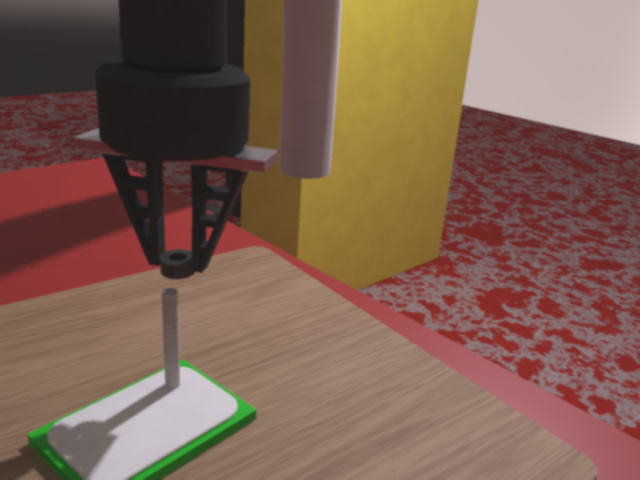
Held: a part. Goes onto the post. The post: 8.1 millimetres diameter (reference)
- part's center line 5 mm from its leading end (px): [177, 262]
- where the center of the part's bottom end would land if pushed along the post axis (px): [178, 284]
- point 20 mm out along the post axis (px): [168, 255]
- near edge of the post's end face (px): [169, 295]
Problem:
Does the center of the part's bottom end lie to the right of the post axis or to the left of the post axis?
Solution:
right
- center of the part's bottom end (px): [178, 271]
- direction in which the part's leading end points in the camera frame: [-0.06, 0.90, 0.43]
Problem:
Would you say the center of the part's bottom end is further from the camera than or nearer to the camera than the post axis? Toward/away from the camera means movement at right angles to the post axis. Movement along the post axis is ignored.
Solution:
further
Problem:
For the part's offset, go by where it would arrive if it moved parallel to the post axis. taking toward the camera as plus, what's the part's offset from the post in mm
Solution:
-7.9 mm
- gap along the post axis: 7.2 mm
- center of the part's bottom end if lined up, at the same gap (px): [169, 278]
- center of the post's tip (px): [169, 291]
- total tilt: 2 degrees
